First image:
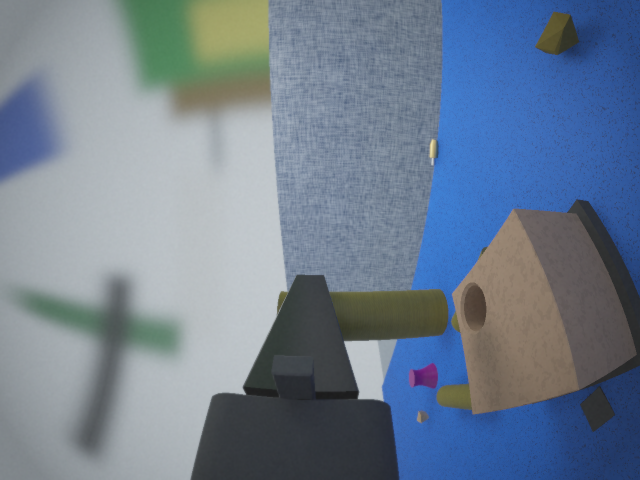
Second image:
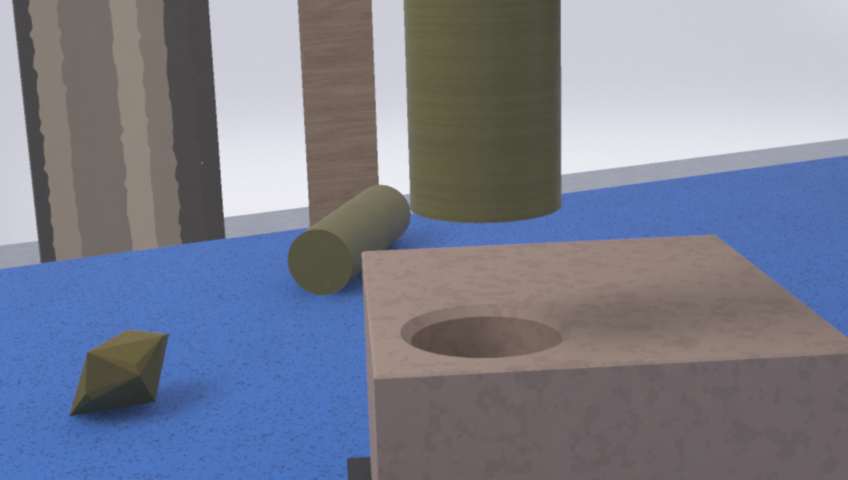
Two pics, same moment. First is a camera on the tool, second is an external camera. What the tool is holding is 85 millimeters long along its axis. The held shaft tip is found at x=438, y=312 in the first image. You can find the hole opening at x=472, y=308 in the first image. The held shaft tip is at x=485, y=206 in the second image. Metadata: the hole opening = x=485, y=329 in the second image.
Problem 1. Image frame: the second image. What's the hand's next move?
It's lined up and straight, so slide it straight in.
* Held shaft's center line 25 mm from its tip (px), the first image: x=395, y=315
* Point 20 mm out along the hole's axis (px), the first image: x=442, y=311
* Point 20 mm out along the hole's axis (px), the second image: x=483, y=220
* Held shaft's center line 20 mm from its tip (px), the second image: x=483, y=90
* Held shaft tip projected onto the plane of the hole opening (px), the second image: x=487, y=329
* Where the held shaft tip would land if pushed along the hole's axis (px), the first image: x=472, y=309

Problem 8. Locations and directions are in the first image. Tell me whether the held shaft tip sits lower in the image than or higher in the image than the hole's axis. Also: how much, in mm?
0.3 mm lower
